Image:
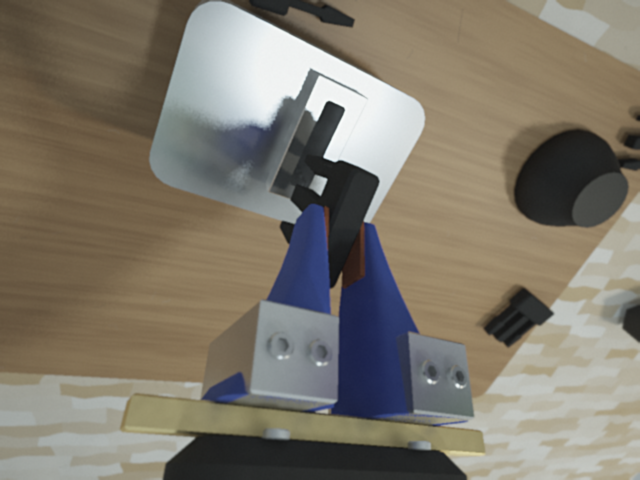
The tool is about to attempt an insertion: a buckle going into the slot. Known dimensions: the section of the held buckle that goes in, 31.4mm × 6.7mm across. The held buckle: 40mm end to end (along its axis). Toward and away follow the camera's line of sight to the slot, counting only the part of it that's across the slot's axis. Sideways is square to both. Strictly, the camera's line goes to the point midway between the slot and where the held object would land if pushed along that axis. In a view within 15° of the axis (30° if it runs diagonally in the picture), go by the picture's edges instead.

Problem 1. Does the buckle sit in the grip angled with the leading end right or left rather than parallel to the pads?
left
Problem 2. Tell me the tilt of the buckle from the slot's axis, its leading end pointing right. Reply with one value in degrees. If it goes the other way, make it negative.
-10
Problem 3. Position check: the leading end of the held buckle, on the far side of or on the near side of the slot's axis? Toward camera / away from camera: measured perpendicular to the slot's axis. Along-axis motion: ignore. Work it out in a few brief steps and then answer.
Leading end at [301, 194], slot at [316, 147]
Gap along the axis ≈ 5.6 mm
Pushed straight in, it lands at [298, 187]
Its miss has a component of 27.7 px to the far side
Scale that way ≈ 2.56 px/mm
Offset = 27.7 / 2.56 = 10.8 mm
Answer: far side
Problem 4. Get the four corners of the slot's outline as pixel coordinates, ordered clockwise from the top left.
[326, 98], [347, 108], [307, 190], [288, 183]
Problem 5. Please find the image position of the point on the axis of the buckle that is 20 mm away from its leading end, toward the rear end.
[319, 211]
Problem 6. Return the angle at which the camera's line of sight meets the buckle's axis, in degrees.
23°
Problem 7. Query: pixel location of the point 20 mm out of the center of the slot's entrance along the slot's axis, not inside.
[330, 168]
